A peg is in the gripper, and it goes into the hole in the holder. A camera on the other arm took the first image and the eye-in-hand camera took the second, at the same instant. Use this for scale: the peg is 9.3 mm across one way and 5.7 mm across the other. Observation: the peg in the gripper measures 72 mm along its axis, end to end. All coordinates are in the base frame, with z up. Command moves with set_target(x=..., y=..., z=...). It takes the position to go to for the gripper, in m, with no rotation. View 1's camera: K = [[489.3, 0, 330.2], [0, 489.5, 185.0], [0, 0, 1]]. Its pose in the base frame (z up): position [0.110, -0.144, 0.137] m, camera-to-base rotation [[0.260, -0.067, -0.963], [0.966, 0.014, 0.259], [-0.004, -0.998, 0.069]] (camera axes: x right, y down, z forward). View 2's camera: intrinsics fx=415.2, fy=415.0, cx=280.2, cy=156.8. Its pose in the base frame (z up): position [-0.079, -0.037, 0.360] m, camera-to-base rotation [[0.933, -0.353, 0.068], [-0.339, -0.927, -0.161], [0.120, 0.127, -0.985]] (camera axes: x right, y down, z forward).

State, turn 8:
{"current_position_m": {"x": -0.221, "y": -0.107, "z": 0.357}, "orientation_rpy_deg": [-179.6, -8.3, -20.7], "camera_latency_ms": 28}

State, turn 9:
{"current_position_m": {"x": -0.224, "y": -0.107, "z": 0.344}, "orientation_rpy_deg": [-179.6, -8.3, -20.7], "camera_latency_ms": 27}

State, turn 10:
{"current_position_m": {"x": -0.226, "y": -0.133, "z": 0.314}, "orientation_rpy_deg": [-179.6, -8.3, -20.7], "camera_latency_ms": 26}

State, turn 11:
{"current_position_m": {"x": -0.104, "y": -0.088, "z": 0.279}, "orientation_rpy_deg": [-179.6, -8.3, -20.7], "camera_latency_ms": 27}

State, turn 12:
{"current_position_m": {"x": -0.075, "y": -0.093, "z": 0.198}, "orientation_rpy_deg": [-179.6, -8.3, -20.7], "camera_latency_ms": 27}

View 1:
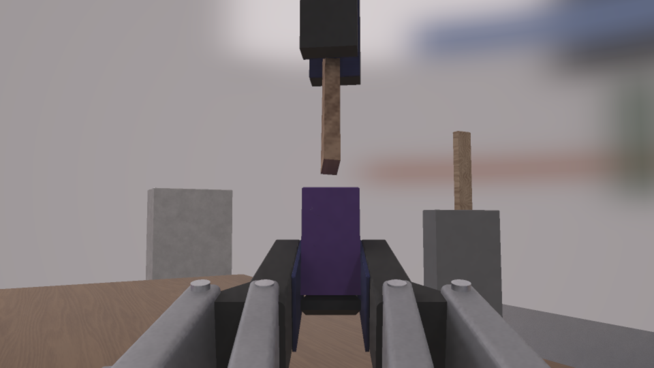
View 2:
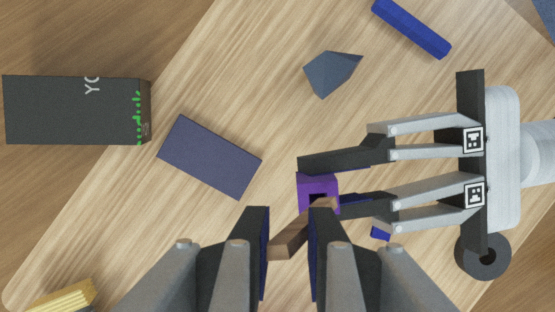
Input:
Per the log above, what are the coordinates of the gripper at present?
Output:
{"x": -0.075, "y": -0.093, "z": 0.198}

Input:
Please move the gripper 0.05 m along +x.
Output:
set_target(x=-0.025, y=-0.093, z=0.198)
